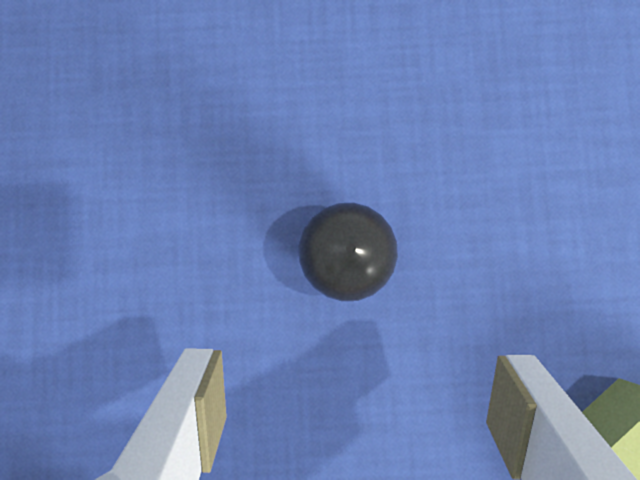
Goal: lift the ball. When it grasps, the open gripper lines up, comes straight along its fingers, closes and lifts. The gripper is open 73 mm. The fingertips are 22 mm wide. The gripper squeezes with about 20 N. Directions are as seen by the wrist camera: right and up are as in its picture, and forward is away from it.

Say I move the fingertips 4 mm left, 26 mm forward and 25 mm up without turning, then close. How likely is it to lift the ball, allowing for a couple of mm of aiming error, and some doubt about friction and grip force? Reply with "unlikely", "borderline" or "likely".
unlikely

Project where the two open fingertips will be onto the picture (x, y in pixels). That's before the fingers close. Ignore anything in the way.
[229, 283] and [448, 287]

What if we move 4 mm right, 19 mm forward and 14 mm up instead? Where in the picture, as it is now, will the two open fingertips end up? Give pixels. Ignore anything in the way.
[248, 320] and [478, 325]

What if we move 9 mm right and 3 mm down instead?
[257, 396] and [524, 402]
